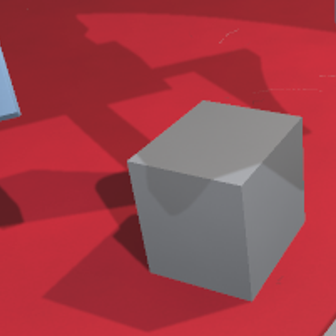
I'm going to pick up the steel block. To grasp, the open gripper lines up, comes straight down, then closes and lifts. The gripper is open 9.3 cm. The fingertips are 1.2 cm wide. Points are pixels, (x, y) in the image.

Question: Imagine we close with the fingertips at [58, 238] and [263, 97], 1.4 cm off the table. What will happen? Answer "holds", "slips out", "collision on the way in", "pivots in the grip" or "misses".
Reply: misses
